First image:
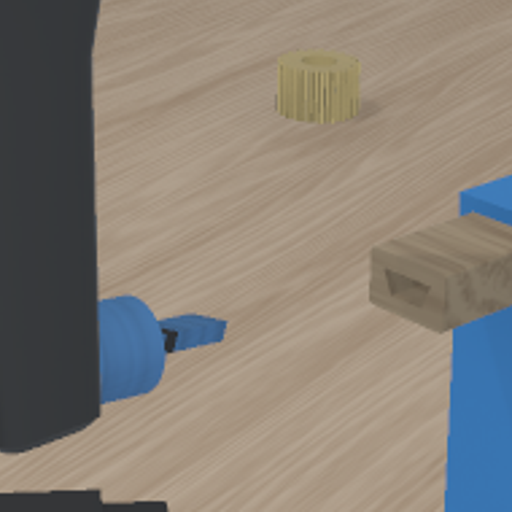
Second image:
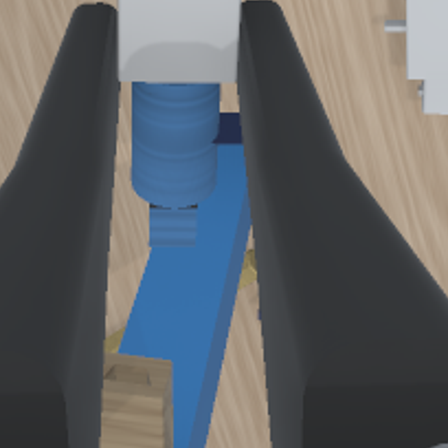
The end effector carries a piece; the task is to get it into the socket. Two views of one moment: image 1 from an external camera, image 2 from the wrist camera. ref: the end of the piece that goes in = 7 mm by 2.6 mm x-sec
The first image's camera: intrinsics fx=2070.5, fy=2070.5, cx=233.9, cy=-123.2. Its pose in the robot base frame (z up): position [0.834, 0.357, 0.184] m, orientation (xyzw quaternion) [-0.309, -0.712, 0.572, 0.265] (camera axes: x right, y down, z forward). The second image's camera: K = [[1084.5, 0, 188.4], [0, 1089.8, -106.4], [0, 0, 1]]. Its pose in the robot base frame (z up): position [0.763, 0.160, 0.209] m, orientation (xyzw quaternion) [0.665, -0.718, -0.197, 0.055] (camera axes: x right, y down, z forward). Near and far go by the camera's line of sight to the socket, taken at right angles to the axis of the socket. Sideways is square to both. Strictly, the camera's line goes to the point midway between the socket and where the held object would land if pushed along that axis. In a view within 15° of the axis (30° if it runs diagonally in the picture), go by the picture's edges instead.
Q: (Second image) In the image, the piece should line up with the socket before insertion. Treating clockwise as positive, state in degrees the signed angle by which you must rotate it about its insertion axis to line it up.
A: +12°
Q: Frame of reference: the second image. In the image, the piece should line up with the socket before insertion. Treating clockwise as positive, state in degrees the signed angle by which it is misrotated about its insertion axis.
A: -12°
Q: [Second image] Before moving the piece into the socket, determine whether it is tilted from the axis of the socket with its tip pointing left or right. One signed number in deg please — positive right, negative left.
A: -2
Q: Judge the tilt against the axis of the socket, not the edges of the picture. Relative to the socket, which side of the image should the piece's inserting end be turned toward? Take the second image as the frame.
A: Right
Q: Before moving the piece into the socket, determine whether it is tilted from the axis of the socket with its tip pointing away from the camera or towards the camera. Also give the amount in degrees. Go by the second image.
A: away, 5 degrees
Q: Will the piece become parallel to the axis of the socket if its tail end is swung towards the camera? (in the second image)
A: no
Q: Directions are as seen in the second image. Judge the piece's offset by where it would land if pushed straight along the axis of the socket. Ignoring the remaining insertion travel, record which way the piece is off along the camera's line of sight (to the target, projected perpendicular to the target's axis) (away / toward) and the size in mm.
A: Toward, 1.6 mm
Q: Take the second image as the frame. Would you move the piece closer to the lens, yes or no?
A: No
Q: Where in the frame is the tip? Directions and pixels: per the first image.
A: (210, 327)
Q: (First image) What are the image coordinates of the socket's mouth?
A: (406, 289)
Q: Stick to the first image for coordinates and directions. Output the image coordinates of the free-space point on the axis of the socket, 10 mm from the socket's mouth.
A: (351, 309)
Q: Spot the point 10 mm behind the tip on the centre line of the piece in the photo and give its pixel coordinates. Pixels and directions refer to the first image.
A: (145, 341)
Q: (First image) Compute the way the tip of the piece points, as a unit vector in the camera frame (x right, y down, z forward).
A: [0.77, -0.03, 0.64]
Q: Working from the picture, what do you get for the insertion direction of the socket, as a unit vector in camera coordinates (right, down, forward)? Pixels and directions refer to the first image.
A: [0.74, -0.12, 0.66]
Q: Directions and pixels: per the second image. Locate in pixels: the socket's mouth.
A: (128, 374)
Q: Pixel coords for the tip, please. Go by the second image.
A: (172, 241)
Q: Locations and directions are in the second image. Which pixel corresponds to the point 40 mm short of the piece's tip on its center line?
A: (178, 15)
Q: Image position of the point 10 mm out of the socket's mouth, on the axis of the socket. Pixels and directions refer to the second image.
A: (126, 324)
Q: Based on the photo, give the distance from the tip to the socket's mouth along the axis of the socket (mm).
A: 26.8 mm
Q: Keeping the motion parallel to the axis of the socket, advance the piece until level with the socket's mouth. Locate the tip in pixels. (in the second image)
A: (175, 379)
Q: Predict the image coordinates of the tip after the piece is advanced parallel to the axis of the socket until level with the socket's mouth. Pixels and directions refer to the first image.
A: (363, 273)
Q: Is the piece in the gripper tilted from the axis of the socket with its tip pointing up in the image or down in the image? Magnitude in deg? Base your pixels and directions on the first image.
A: down, 6 degrees
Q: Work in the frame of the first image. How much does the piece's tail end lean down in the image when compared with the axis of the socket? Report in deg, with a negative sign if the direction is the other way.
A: -6
